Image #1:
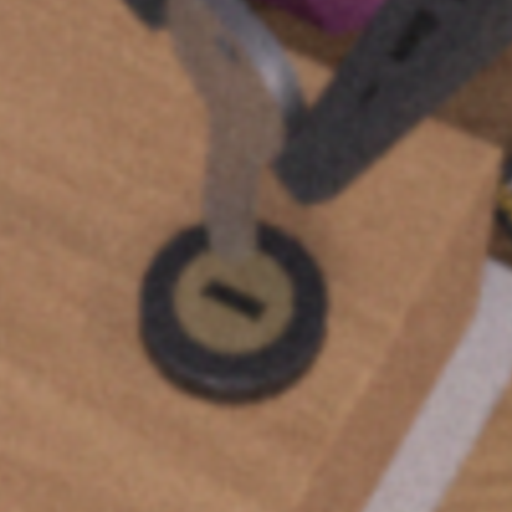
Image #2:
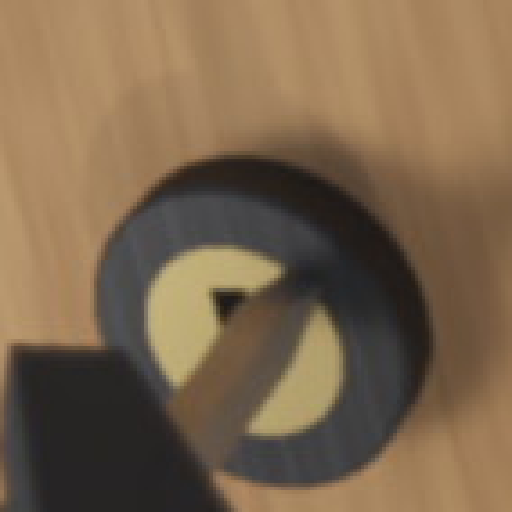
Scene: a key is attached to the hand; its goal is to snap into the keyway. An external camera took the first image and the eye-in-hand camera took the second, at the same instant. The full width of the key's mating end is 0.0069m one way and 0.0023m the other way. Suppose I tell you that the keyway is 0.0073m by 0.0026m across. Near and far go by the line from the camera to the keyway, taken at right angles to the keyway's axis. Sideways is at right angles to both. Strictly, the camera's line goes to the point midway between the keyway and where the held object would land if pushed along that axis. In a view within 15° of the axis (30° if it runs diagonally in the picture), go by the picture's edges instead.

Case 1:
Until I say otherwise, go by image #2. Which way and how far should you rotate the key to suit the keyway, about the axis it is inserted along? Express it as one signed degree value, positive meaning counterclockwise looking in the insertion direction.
+24.9°
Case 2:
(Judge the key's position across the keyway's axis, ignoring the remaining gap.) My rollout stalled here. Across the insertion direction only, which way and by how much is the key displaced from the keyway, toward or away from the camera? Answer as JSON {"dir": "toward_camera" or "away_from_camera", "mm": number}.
{"dir": "toward_camera", "mm": 6.0}
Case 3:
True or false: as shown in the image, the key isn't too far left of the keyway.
True
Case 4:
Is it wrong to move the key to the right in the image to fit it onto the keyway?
Yes
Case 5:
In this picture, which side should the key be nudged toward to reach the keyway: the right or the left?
It should be nudged toward the left.
